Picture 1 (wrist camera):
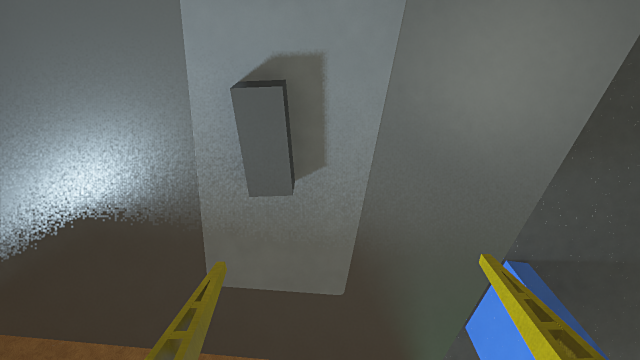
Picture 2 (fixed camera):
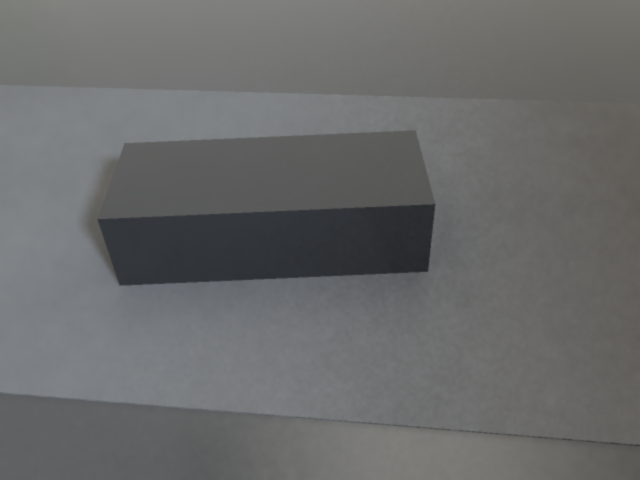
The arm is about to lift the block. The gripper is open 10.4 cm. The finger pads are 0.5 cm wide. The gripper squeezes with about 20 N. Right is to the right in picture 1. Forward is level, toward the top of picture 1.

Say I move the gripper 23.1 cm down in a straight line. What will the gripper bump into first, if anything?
The block
